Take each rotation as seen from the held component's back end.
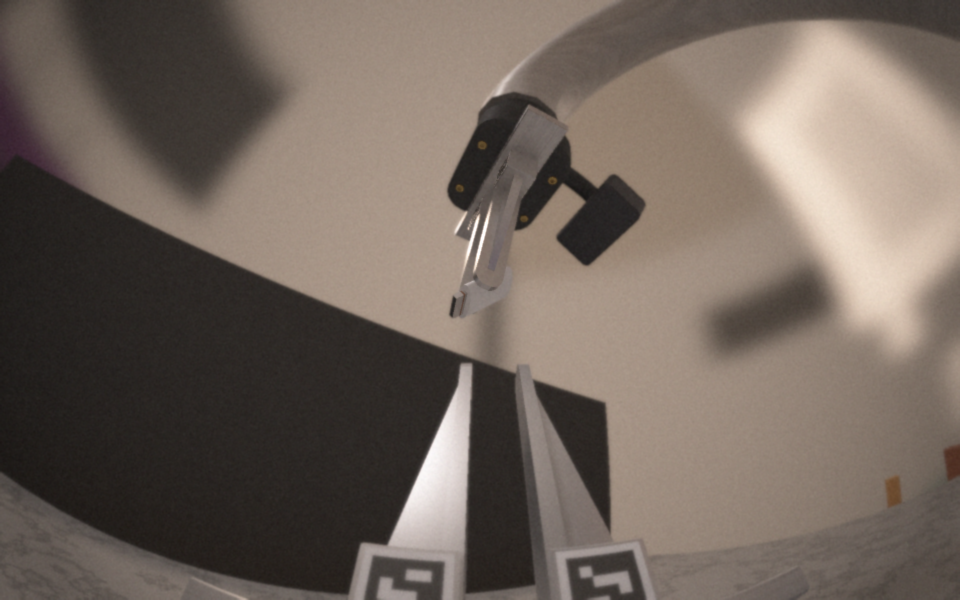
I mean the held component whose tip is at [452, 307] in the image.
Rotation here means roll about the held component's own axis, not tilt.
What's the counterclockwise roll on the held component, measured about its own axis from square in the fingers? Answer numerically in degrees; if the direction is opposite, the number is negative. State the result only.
-19
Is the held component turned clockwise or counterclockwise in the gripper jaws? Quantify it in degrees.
19 degrees clockwise
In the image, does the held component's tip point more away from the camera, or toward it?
Toward
